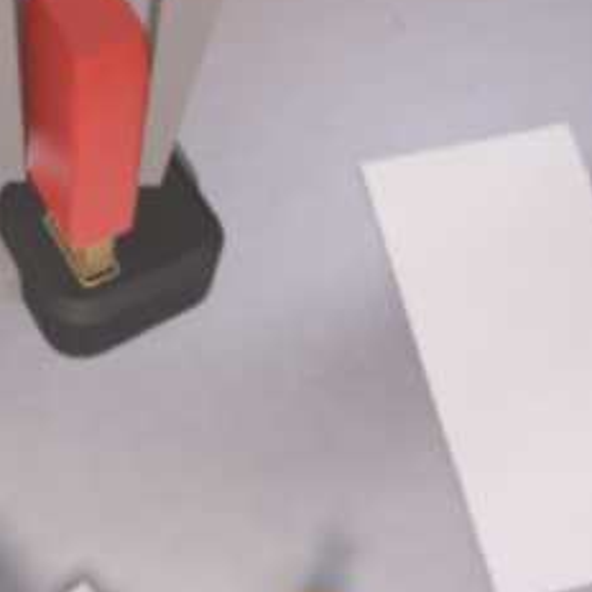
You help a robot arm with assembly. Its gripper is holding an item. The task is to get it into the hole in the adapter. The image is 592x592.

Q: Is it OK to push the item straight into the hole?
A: Yes. It's lined up and straight, so guide it straight in.

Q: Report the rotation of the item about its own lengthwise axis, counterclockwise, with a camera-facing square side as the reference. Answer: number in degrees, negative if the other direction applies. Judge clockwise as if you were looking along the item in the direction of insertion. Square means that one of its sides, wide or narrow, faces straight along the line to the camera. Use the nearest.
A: 28

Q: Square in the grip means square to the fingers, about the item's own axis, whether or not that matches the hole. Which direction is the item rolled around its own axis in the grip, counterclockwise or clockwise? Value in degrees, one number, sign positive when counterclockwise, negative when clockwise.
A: 28

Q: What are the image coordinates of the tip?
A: [80, 240]

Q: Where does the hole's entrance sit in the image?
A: [81, 243]

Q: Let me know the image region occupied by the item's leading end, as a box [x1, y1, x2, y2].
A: [48, 203, 112, 279]

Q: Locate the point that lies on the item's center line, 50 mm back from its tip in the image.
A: [87, 13]

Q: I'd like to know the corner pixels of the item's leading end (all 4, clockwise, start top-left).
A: [48, 214], [75, 203], [112, 267], [84, 279]

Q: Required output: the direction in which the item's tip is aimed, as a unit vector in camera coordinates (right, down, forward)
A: [-0.02, 0.46, 0.89]

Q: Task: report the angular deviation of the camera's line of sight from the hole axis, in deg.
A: 28°

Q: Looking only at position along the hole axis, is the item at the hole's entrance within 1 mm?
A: Yes

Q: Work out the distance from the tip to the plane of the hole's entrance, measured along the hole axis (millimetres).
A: 0.1 mm

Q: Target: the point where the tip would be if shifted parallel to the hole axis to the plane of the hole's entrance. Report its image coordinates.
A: [80, 241]

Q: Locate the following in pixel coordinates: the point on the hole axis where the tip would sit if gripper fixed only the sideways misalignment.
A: [81, 242]

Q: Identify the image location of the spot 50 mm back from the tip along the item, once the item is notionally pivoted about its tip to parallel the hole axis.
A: [87, 13]

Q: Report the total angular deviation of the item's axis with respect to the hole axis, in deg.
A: 0°
